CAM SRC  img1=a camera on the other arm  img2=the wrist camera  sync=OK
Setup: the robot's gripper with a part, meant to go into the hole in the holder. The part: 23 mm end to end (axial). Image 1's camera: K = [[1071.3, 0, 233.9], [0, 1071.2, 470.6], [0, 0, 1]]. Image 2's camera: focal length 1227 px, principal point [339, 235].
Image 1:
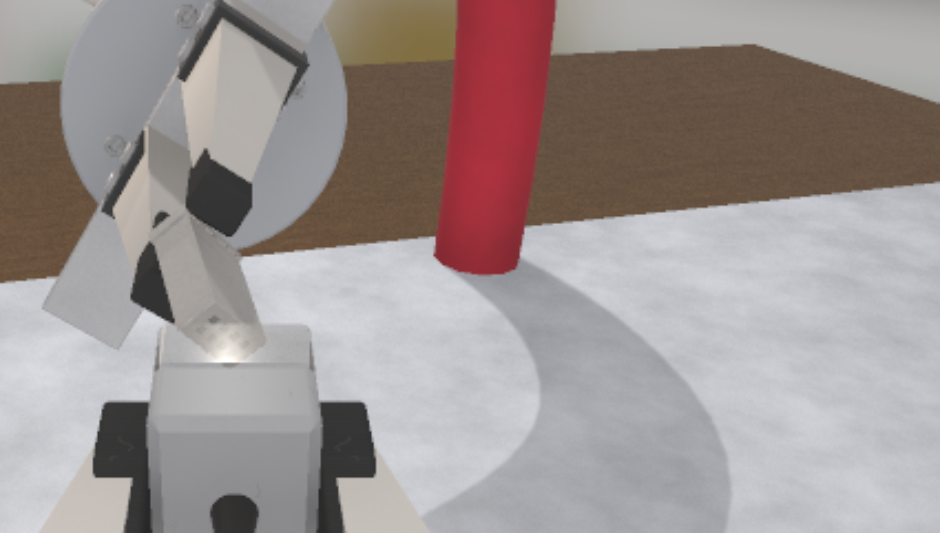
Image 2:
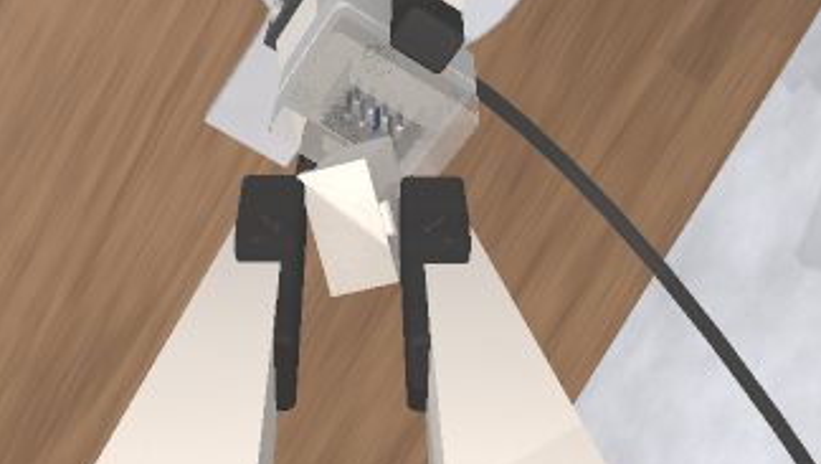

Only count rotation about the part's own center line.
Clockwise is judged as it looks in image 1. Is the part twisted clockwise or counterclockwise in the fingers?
clockwise
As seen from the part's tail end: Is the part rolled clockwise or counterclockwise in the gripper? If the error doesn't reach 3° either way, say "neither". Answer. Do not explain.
counterclockwise
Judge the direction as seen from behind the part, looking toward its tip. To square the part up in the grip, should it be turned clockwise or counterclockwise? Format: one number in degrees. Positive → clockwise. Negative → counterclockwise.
16
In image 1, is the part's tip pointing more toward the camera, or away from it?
toward
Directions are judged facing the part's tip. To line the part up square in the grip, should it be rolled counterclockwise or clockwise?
counterclockwise
